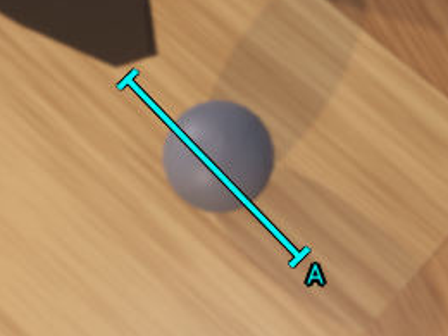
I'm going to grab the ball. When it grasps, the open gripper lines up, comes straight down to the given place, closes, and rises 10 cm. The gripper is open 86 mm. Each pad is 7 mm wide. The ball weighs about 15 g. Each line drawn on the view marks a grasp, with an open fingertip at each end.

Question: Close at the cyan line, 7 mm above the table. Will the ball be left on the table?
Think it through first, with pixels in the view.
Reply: Open fingertips: [127, 79] and [299, 257]
Way in: clear.
The fingers overlap it by 30 mm from their tips.
Width at the pads: 36 mm
Once gripped, the pads press on it head-on.
Weight: about 15 g
Center of mass: [218, 156], 2 mm horizontally from the middle of where it's gripped
The pads can hold that.
Answer: No
